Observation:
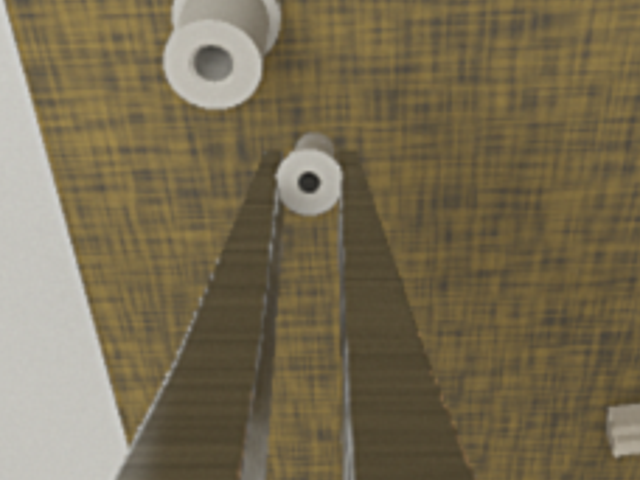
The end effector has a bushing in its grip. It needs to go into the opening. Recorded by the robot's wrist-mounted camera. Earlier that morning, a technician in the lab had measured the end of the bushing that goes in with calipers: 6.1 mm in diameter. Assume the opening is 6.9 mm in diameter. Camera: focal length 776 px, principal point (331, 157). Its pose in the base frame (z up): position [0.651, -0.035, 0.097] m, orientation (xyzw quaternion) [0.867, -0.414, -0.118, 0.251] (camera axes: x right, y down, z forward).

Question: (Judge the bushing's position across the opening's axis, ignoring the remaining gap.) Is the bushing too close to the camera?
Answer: No.
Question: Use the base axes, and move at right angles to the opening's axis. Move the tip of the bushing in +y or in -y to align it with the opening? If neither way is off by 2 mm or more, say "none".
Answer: +y
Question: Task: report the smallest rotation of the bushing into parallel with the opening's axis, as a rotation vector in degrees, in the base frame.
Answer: [15, -18, 0]
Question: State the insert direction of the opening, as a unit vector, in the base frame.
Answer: [0.00, 0.00, -1.00]
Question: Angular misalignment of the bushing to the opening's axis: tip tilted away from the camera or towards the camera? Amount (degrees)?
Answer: 23° away
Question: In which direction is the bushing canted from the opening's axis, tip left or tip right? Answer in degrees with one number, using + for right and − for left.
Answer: 5
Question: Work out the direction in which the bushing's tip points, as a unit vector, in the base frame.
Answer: [-0.30, -0.26, -0.92]
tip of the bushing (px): (314, 151)
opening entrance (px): (212, 65)
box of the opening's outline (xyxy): [192, 47, 233, 84]
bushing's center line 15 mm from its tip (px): (311, 167)
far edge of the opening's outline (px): (210, 83)
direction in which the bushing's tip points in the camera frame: [0.00, -0.15, 0.99]
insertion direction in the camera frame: [0.00, -0.53, 0.85]
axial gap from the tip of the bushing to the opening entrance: 14.5 mm
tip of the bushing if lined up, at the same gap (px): (200, 106)
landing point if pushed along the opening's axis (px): (315, 108)
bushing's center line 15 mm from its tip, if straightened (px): (313, 207)
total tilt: 23°
